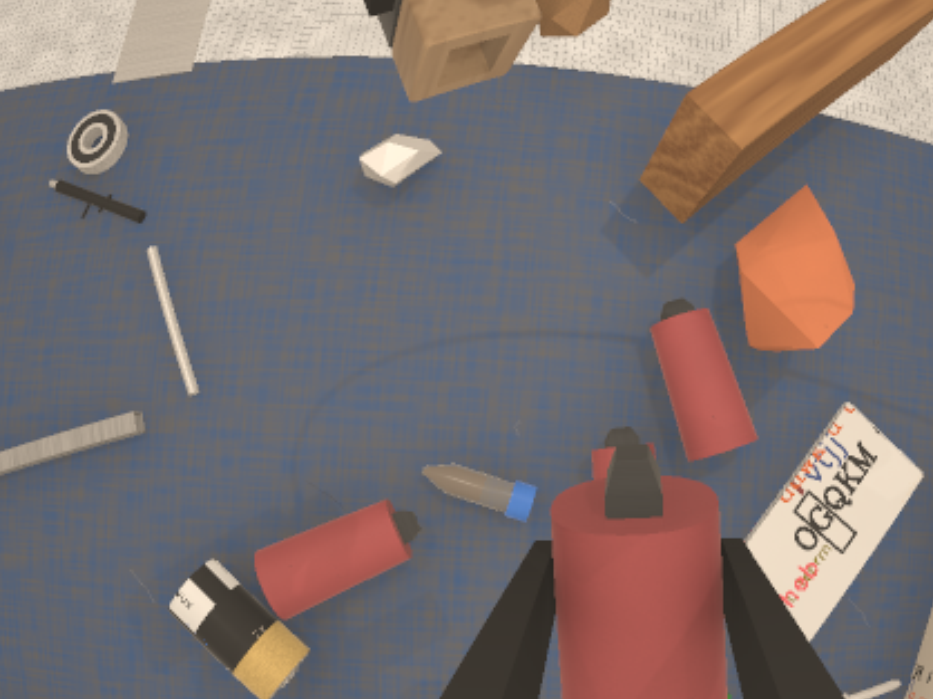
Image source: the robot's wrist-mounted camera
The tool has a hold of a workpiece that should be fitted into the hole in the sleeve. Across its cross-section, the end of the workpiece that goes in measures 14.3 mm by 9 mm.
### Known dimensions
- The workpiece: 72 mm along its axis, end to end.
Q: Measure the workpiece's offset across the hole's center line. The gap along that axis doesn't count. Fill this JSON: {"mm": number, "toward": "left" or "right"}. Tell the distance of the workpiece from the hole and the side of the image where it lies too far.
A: {"mm": 1.1, "toward": "right"}
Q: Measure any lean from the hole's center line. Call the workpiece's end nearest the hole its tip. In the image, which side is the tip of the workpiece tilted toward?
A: Right
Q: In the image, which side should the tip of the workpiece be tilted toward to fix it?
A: Left
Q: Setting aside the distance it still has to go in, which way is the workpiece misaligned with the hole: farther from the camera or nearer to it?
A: Farther
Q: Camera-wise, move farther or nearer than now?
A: Nearer
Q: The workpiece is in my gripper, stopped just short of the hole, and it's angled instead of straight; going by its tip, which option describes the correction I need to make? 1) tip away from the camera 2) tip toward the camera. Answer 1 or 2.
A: 1
